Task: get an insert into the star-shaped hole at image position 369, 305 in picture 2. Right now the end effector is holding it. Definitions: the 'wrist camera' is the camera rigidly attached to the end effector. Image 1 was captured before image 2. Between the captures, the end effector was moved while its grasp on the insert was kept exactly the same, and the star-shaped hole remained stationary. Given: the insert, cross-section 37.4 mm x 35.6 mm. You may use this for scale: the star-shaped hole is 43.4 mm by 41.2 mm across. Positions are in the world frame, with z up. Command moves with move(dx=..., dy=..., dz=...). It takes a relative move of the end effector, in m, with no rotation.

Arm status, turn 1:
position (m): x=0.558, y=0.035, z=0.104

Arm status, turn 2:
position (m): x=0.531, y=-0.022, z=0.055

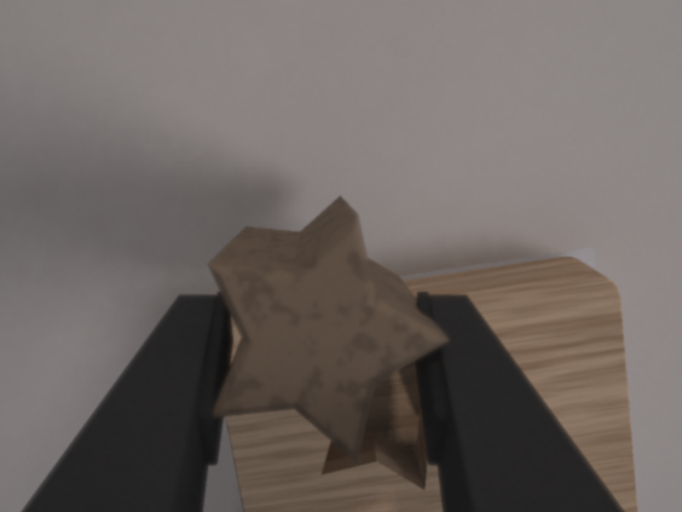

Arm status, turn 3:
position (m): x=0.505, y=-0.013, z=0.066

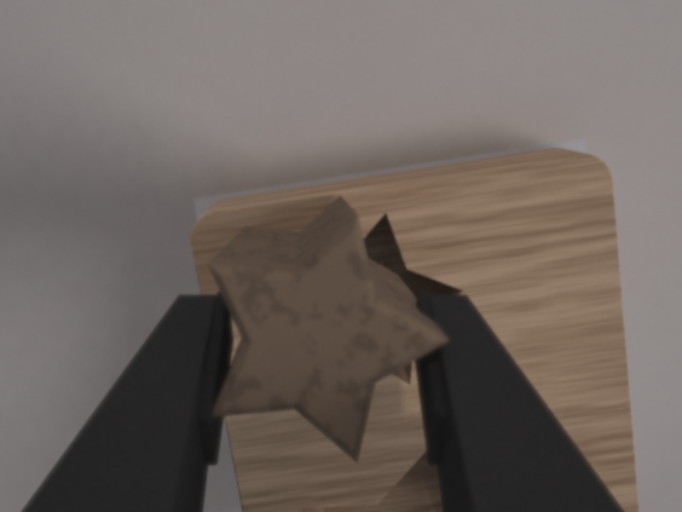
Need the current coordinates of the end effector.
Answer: x=0.505, y=-0.013, z=0.066
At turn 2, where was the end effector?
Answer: x=0.531, y=-0.022, z=0.055
